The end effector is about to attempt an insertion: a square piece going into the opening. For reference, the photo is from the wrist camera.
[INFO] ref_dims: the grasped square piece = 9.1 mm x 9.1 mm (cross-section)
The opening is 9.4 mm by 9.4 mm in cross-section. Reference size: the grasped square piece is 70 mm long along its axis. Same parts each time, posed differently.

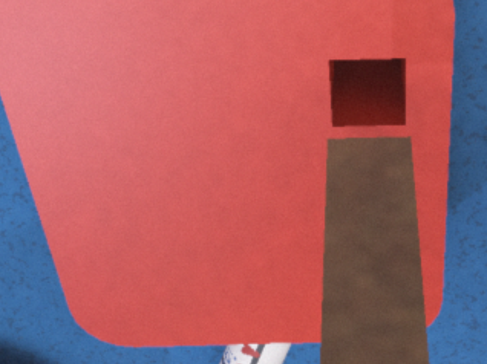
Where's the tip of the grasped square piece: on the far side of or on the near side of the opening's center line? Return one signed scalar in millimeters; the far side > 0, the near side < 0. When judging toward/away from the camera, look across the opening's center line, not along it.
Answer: 0
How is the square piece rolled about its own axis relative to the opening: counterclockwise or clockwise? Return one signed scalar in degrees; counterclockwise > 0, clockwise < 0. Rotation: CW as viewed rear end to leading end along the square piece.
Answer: 0.0
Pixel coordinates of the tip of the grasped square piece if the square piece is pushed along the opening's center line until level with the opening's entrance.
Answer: (368, 93)

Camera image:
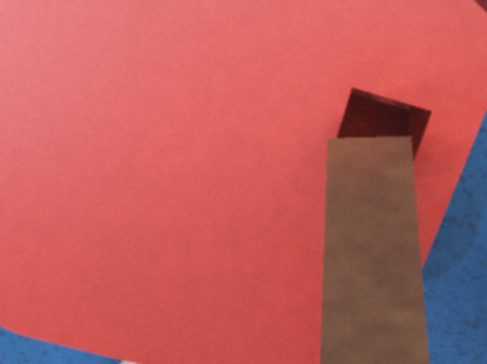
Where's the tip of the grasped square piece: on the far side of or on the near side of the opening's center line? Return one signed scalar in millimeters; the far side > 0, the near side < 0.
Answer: 2
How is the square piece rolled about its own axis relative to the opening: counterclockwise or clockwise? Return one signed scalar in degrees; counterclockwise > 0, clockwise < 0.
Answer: 17.6
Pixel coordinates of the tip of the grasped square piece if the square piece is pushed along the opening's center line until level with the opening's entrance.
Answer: (371, 152)

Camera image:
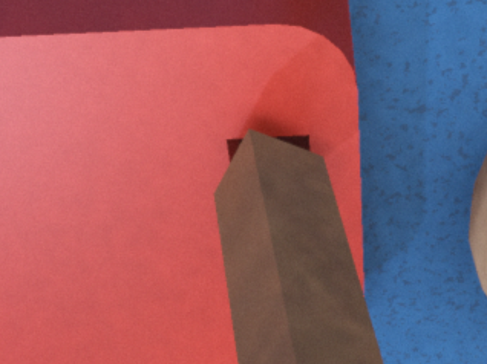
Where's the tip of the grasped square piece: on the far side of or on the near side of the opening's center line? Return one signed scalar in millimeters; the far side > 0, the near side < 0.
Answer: -3
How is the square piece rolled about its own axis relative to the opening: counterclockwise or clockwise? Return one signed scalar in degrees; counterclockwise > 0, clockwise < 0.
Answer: -31.4
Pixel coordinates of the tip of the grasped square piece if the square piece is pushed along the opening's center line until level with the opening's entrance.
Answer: (268, 148)

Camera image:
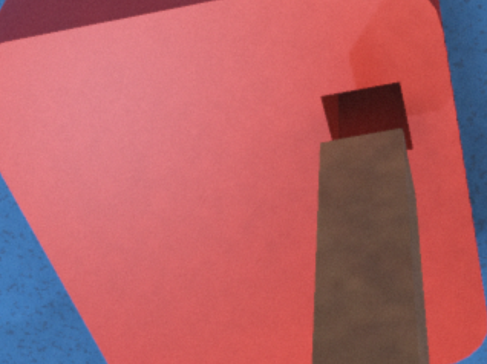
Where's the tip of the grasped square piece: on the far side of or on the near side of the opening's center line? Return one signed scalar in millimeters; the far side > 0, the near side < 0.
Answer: 0
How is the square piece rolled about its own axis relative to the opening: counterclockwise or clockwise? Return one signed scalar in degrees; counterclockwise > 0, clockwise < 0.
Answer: 0.0
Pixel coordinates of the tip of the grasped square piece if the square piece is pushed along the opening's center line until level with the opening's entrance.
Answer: (367, 123)

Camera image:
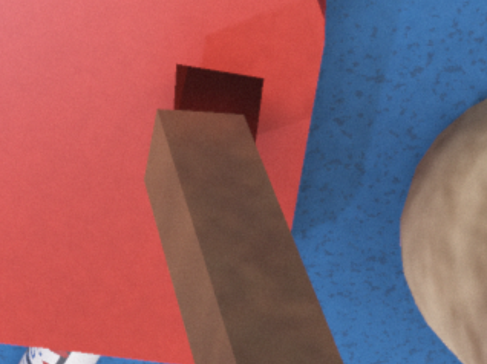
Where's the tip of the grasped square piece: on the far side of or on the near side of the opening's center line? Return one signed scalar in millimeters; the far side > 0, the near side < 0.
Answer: 1
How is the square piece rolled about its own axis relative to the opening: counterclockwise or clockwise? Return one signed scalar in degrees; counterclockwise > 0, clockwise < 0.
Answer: -6.7
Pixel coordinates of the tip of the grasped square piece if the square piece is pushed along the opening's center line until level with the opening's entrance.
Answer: (199, 110)

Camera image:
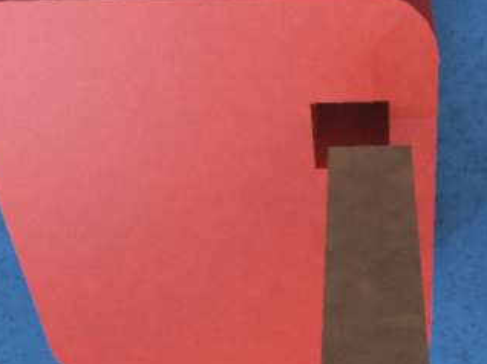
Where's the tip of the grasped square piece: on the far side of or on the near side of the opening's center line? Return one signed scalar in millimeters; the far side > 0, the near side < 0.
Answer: -1
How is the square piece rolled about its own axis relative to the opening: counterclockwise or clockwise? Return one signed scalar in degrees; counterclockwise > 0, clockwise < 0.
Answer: -0.1
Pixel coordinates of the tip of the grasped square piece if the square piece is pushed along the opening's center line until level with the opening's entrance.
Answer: (369, 127)

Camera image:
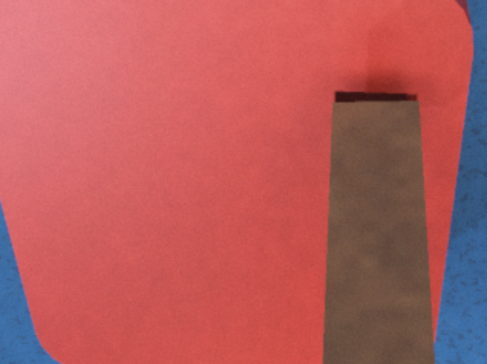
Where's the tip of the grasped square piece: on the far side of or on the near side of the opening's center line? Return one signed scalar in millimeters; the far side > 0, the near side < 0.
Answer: -4
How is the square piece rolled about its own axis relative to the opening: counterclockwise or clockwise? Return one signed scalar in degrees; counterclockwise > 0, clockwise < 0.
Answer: 3.9
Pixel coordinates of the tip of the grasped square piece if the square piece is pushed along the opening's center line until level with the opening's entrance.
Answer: (375, 99)

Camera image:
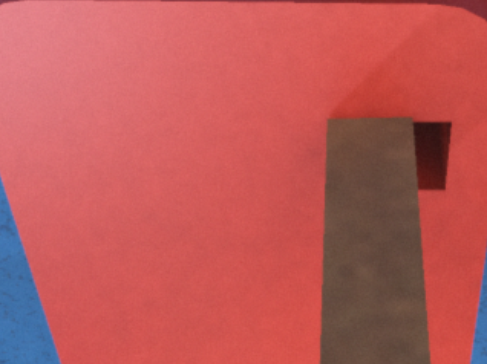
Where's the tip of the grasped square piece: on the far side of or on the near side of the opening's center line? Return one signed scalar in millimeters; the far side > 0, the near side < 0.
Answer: -1
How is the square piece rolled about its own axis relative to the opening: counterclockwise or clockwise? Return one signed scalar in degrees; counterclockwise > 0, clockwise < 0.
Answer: 2.2
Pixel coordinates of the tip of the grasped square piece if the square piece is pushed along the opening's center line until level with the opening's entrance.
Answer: (370, 149)
